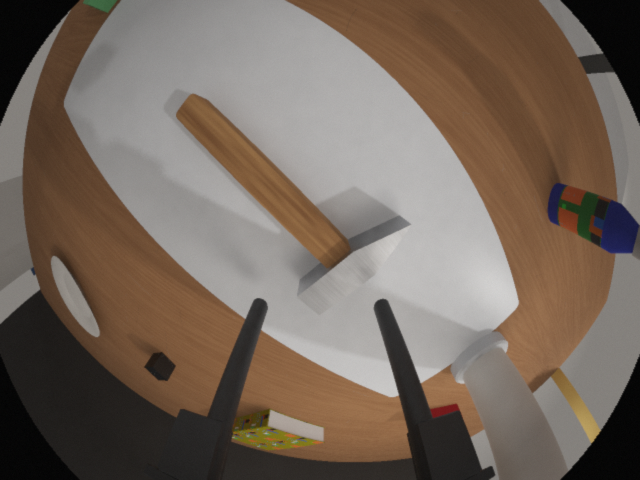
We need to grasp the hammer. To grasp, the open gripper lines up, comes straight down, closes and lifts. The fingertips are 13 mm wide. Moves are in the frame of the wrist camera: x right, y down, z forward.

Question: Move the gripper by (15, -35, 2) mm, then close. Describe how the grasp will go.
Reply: It's held firmly, and lifts cleanly.

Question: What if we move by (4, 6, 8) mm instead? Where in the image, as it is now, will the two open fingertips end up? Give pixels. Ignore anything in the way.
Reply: (275, 308) and (374, 308)

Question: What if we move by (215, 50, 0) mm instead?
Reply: (497, 335) and (534, 321)
